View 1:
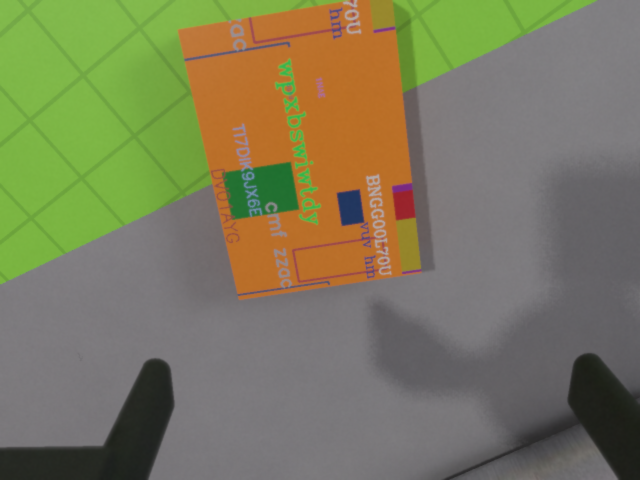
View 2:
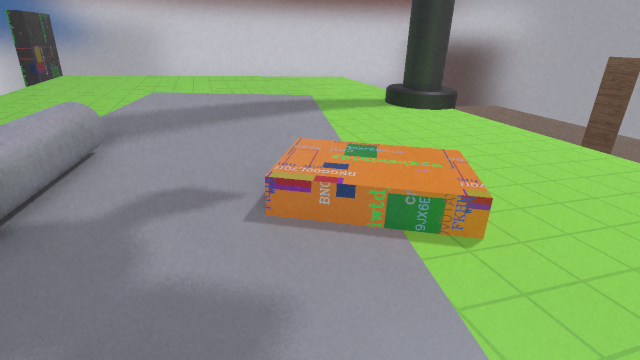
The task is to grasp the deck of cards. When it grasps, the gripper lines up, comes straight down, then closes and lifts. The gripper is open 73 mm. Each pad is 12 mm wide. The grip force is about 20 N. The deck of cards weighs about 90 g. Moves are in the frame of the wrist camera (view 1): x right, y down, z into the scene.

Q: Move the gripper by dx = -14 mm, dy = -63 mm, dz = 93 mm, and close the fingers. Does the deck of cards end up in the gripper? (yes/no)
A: yes

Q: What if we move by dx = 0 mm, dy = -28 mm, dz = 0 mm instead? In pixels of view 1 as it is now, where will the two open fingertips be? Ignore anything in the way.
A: (173, 233) and (568, 228)

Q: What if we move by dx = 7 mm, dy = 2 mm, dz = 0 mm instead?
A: (213, 397) and (608, 392)

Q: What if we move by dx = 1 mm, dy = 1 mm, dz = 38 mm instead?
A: (215, 351) and (507, 348)

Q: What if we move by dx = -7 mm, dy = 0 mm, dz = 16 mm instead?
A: (161, 366) and (506, 361)

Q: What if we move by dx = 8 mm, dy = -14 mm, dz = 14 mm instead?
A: (228, 299) and (577, 295)

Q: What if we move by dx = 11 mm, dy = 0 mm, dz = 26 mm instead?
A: (250, 356) and (569, 352)
